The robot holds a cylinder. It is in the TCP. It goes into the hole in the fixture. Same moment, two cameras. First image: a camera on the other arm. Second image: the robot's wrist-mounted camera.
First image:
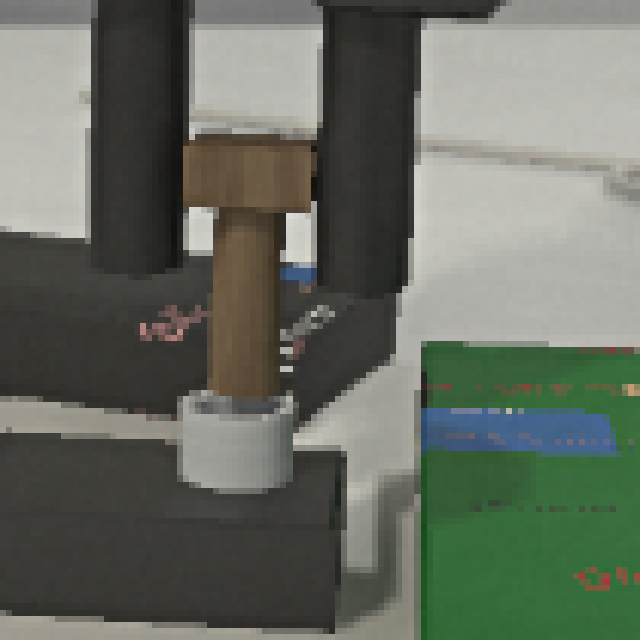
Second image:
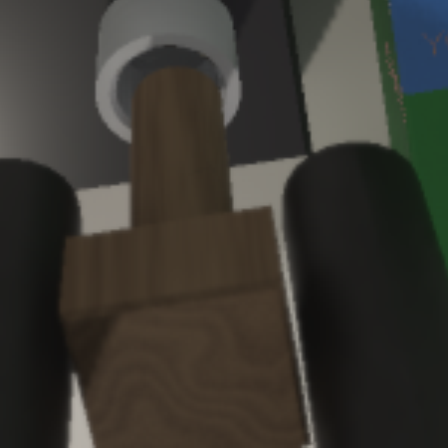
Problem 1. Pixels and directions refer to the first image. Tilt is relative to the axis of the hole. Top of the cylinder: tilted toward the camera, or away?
Away
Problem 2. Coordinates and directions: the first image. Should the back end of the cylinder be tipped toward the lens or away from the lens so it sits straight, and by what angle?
Toward the lens, 3°
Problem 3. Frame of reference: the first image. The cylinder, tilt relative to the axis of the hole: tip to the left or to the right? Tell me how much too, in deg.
1° left
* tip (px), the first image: [243, 391]
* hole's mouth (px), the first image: [237, 404]
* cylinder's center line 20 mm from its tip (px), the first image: [249, 247]
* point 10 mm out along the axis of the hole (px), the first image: [238, 334]
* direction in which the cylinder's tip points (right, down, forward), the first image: [-0.06, 1.00, 0.04]
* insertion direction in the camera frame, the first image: [-0.06, 0.99, 0.10]
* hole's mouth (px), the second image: [168, 93]
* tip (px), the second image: [176, 105]
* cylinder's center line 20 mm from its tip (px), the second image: [183, 244]
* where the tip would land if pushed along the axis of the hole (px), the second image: [176, 93]
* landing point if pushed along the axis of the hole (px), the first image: [243, 405]
